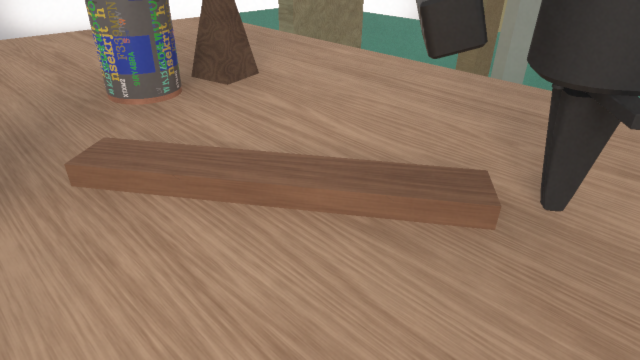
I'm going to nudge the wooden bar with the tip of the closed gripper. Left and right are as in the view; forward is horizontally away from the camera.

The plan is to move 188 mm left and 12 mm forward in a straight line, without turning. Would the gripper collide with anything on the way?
Yes
